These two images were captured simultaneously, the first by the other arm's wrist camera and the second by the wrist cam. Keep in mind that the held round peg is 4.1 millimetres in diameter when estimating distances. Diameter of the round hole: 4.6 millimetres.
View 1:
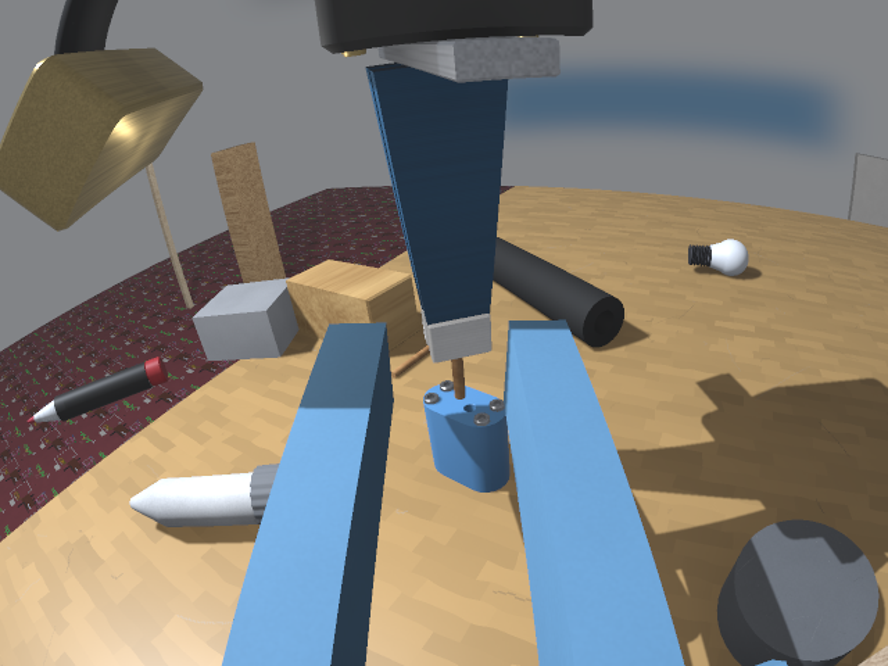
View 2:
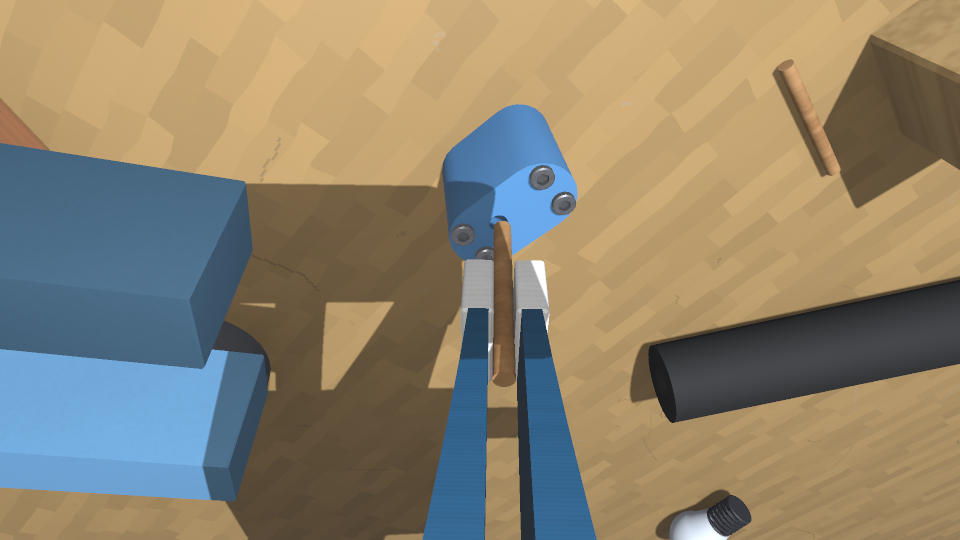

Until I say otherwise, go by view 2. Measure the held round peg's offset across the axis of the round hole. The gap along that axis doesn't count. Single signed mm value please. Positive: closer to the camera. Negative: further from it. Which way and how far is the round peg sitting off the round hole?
3.0

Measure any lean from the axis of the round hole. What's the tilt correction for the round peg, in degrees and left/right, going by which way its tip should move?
7° left

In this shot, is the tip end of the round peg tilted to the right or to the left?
It's tilted to the right.

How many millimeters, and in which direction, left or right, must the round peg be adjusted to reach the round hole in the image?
0.6 mm, left

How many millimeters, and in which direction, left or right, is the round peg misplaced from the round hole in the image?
0.6 mm, right

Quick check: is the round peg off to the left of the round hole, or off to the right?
It's off to the right.
